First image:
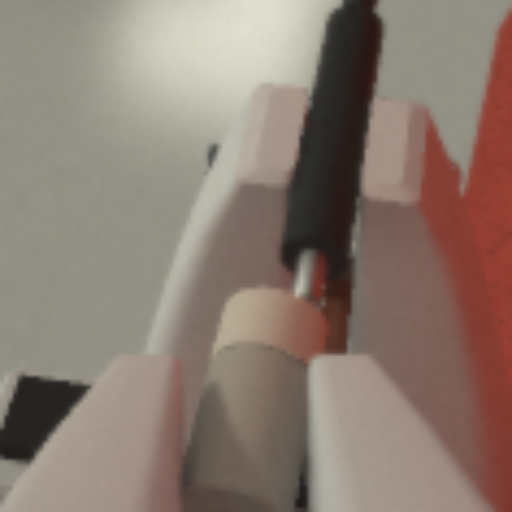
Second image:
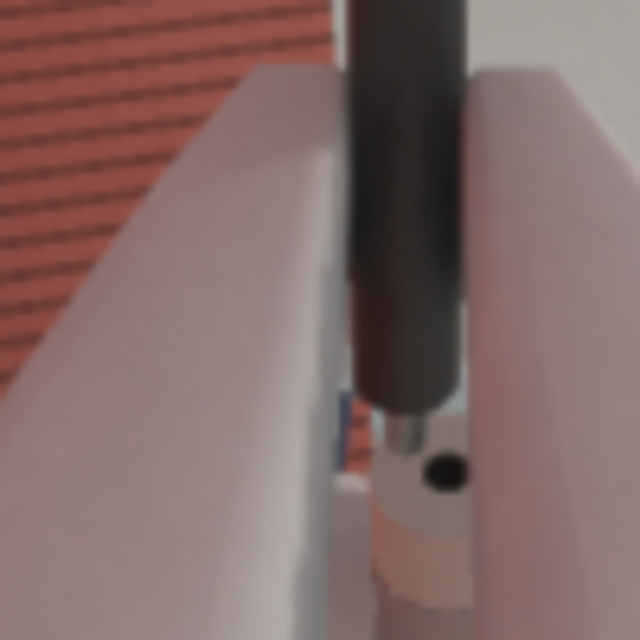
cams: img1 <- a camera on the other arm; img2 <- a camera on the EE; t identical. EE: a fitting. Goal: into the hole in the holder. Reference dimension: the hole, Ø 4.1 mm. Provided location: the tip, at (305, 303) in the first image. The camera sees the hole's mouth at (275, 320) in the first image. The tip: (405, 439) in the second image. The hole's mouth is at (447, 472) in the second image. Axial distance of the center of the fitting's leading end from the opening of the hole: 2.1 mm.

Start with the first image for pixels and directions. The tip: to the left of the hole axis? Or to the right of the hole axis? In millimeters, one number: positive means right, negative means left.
3.0
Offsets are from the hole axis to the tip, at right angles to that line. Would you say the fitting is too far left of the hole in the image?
No
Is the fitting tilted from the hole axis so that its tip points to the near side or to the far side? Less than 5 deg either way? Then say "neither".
neither
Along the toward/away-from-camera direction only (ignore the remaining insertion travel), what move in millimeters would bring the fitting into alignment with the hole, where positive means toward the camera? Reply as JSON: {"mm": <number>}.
{"mm": -1.6}
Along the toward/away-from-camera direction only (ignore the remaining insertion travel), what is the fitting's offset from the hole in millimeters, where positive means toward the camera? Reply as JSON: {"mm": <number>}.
{"mm": 1.6}
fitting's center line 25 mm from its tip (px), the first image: (334, 144)
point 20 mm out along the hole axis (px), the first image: (304, 190)
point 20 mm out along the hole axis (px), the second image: (444, 265)
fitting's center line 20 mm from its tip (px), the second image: (406, 228)
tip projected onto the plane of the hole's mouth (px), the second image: (406, 459)
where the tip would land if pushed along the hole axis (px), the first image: (302, 318)
